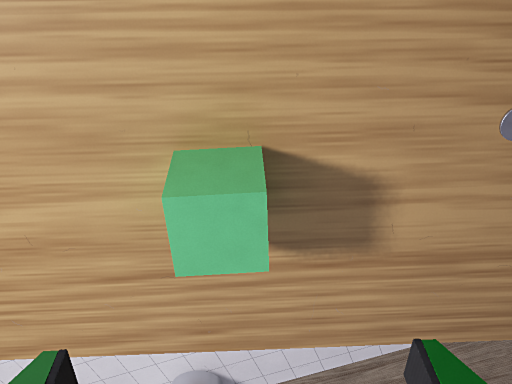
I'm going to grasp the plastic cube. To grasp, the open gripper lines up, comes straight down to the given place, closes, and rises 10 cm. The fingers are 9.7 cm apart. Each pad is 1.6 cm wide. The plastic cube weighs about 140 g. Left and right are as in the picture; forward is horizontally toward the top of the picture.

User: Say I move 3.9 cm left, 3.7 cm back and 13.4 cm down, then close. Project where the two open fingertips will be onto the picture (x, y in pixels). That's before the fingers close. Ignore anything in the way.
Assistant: (89, 213) and (256, 210)

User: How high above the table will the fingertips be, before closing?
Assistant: 2.8 cm

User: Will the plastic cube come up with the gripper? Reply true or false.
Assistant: false
